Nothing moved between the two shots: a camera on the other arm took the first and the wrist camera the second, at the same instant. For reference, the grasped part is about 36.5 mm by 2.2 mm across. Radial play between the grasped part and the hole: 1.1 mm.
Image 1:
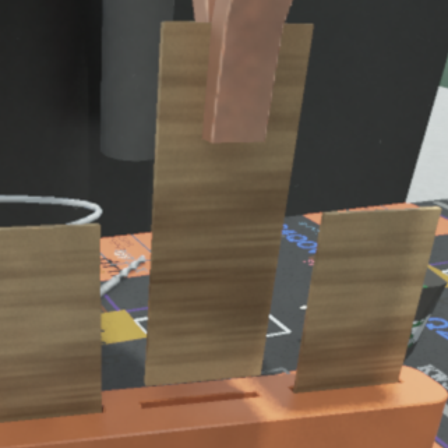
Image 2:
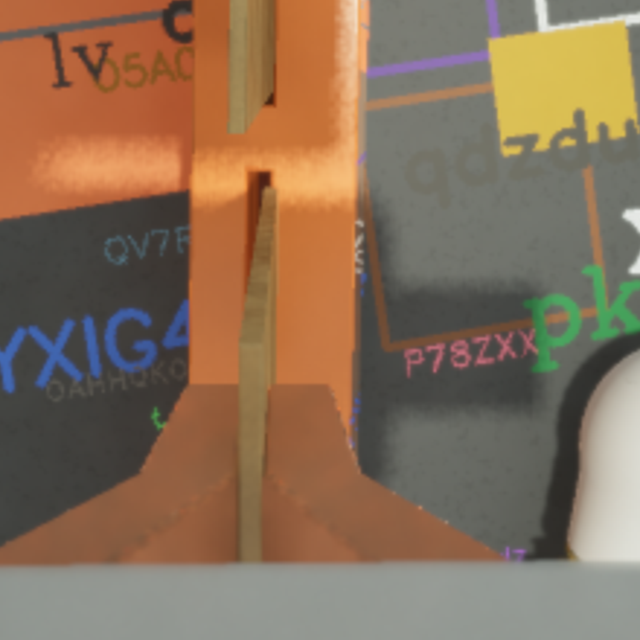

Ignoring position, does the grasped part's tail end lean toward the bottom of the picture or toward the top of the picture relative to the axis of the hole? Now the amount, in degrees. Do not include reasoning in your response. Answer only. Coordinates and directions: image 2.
0.4° up
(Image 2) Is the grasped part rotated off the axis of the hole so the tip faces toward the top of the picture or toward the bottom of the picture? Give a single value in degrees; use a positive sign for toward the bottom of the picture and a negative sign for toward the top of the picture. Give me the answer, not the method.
+0.4
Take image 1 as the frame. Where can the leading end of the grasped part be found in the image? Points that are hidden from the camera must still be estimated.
(203, 379)
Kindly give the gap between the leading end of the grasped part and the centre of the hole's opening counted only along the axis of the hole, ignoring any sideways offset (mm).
8.0
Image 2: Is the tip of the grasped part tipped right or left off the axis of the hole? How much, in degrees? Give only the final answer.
1.7° left
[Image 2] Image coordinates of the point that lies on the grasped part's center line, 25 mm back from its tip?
(267, 335)
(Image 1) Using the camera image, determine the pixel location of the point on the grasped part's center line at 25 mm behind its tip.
(211, 300)
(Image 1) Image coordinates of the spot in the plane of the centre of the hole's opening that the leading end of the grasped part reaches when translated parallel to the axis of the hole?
(201, 402)
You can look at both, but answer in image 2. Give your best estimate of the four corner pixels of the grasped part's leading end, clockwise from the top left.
(264, 187), (277, 187), (276, 398), (263, 398)
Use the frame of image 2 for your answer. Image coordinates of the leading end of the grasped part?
(270, 293)
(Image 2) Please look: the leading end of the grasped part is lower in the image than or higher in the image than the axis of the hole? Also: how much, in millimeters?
0.7 mm lower
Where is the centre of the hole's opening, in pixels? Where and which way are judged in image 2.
(257, 278)
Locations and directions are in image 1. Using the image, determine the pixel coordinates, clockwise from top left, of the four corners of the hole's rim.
(139, 401), (255, 390), (260, 396), (142, 407)
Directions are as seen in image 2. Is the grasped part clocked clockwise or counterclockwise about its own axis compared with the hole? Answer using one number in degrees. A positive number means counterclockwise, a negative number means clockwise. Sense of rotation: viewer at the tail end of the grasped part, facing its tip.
+0.8
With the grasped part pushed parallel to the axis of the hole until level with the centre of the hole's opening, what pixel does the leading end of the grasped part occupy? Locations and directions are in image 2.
(272, 282)
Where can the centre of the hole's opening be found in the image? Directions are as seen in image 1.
(200, 398)
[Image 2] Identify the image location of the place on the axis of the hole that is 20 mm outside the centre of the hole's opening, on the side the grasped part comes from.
(250, 308)
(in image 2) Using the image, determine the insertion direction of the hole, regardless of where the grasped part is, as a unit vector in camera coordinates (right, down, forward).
[0.00, -0.06, 1.00]
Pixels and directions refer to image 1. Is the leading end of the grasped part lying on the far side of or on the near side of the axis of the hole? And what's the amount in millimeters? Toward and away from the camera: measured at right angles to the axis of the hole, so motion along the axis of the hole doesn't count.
2.7 mm to the near side
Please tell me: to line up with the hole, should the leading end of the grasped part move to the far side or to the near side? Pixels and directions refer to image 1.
far side
